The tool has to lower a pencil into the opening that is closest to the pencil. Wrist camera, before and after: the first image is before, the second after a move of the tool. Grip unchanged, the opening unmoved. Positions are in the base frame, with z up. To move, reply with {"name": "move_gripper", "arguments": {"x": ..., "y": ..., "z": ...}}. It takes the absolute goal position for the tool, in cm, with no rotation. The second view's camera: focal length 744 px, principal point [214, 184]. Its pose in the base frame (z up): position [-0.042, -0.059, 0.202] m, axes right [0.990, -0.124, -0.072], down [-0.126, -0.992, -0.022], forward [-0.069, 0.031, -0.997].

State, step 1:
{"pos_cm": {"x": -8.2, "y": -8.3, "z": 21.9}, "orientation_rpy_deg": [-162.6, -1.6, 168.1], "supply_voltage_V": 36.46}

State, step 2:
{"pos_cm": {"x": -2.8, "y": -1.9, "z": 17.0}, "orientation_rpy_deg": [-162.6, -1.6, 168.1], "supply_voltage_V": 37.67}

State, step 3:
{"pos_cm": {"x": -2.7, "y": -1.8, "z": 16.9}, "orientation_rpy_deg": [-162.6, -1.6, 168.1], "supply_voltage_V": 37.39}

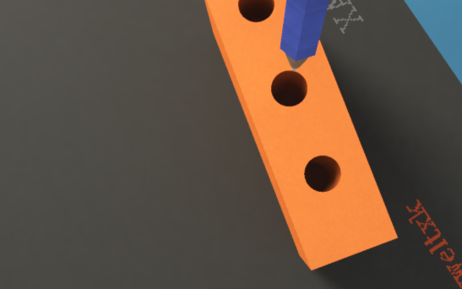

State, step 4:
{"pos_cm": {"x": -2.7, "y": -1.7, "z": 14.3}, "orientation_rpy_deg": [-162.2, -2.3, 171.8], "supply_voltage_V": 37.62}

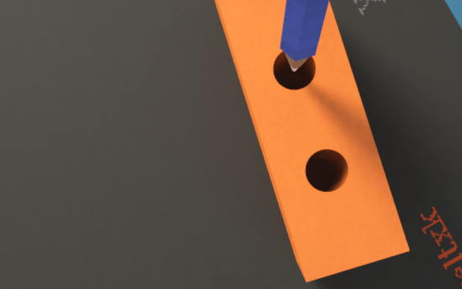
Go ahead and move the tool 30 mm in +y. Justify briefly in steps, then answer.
Now at {"x": -2.7, "y": -1.7, "z": 14.3}
Move by {"x": 0.0, "y": 3.0, "z": 0.0}
x: -2.7 + 0.0 = -2.7
y: -1.7 + 3.0 = 1.3
z: 14.3 + 0.0 = 14.3
=> {"name": "move_gripper", "arguments": {"x": -2.7, "y": 1.3, "z": 14.3}}
